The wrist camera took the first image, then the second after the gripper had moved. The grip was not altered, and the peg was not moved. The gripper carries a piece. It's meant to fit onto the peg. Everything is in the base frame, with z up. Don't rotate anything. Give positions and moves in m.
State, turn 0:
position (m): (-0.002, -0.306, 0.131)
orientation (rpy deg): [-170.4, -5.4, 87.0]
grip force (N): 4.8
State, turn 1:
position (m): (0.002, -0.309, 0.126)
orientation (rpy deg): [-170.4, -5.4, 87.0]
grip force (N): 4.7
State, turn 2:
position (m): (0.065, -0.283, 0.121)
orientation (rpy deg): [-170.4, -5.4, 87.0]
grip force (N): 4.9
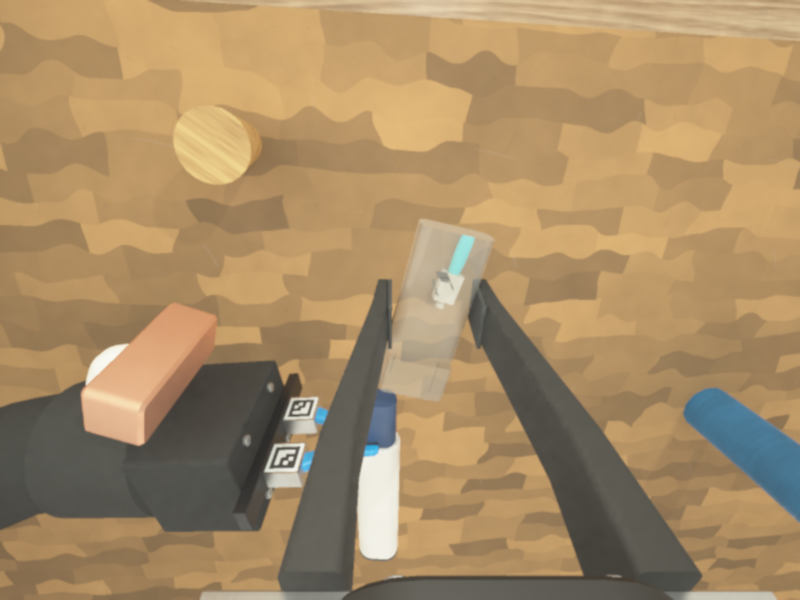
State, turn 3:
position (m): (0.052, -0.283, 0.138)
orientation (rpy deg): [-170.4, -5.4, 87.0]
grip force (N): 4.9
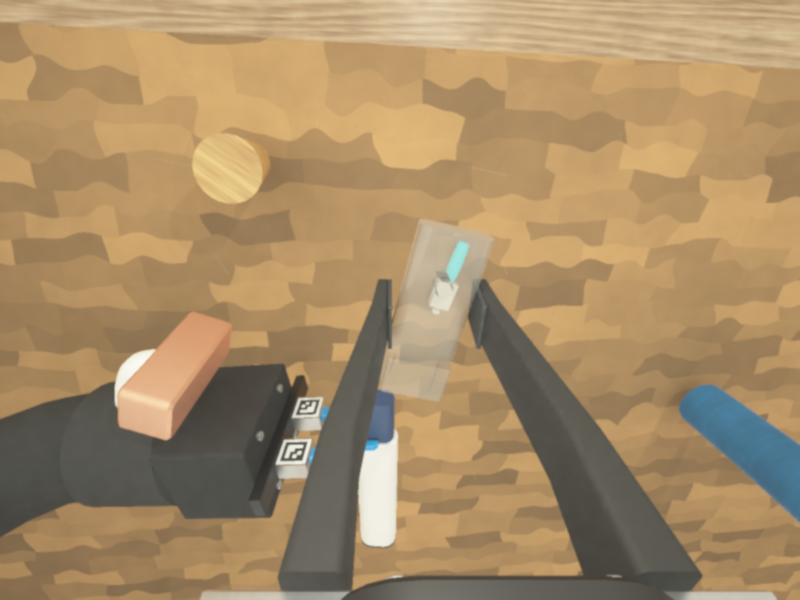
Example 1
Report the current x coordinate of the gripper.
0.052 m
